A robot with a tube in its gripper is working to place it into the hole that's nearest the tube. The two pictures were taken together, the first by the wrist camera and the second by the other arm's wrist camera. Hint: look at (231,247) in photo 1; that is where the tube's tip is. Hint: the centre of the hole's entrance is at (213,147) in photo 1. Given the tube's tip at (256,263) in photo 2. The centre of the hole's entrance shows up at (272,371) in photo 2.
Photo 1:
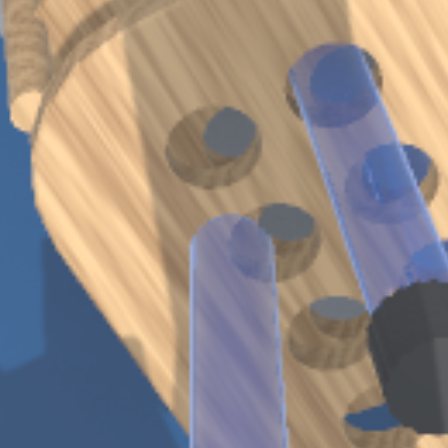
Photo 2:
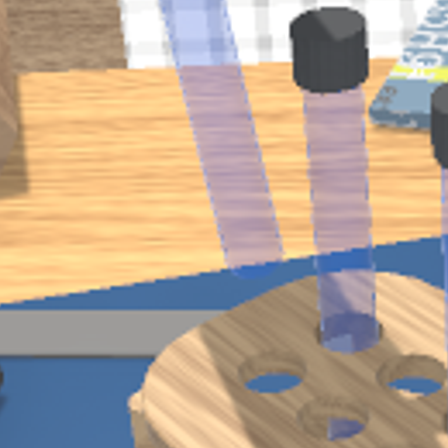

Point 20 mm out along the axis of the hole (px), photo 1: (240,253)
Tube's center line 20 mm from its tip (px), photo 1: (236,370)
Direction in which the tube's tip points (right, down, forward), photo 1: [0.06, -0.44, 0.89]
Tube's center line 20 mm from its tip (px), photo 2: (226,142)
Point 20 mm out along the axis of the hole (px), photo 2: (260,257)
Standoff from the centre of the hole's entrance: 19.0 mm
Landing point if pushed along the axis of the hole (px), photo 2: (267,371)
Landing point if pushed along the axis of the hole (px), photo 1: (207,147)
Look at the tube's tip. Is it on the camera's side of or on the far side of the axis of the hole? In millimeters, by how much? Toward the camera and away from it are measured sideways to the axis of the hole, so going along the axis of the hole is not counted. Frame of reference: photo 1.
0.2 mm to the camera's side
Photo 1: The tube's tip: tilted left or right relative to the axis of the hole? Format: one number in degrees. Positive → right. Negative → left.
6
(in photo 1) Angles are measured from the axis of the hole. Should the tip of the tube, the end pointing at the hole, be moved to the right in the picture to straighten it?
No
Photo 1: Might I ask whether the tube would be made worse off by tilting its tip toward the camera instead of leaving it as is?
No
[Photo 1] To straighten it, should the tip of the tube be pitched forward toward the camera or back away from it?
The tip should be pitched forward toward the camera.
